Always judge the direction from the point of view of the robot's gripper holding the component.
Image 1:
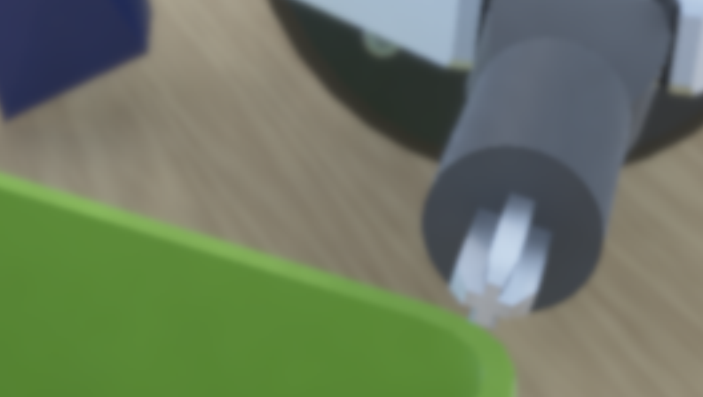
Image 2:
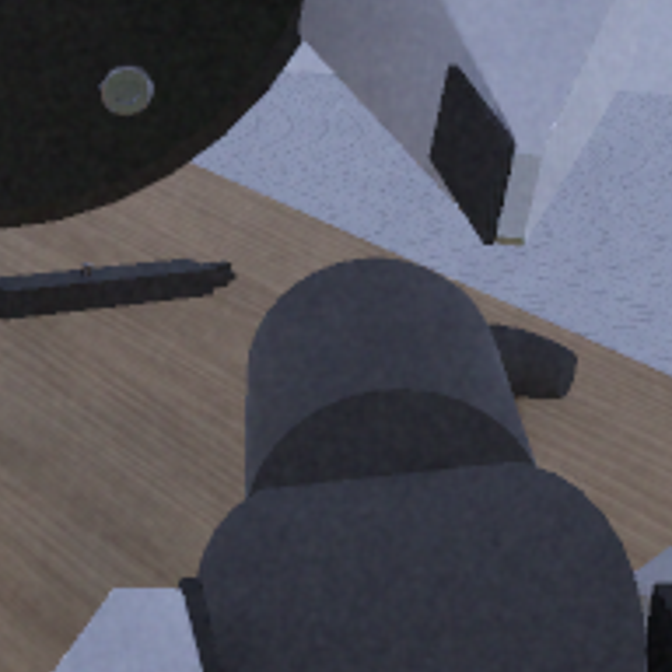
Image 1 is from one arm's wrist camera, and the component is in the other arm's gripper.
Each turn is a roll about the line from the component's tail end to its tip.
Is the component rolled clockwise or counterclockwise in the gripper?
counterclockwise
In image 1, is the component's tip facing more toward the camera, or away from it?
toward
